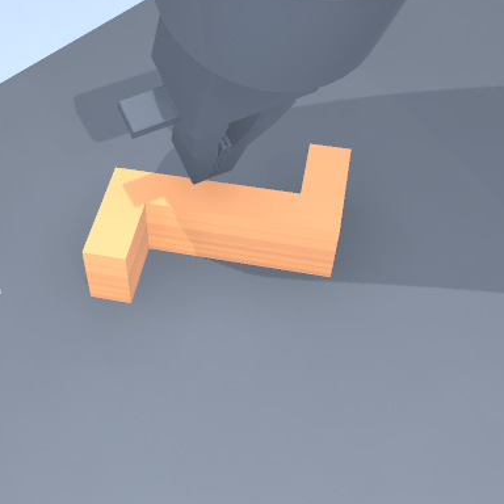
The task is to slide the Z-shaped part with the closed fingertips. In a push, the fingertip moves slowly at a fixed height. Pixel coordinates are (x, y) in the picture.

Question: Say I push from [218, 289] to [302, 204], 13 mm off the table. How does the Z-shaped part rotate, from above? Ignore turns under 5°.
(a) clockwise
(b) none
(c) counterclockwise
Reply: c
